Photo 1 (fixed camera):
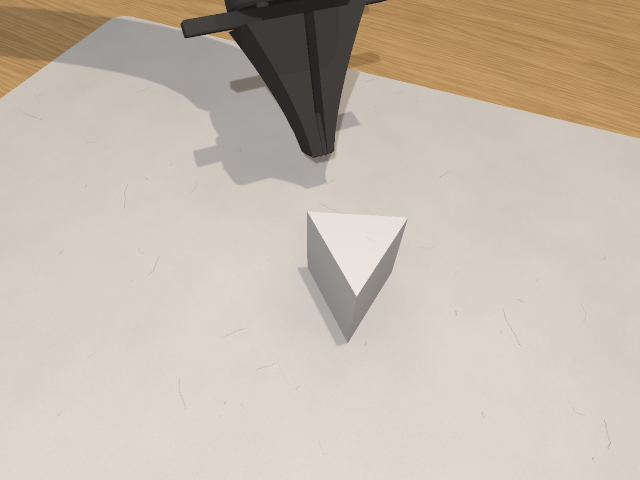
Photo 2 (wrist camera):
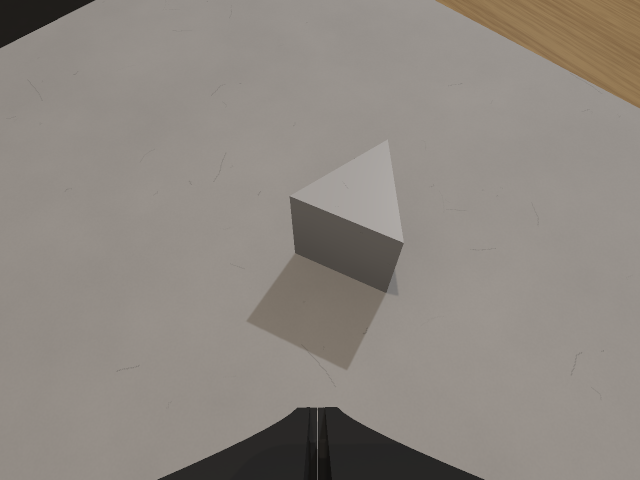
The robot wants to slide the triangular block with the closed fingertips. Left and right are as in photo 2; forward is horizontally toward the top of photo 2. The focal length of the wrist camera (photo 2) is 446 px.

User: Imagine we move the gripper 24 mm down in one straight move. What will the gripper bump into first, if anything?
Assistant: The table

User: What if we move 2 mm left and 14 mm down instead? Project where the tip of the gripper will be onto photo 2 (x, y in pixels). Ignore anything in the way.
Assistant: (309, 440)

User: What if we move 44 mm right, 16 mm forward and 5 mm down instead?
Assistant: (457, 380)

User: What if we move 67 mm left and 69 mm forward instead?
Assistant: (130, 226)

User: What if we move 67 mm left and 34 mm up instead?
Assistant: (7, 419)

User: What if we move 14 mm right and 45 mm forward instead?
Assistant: (360, 288)
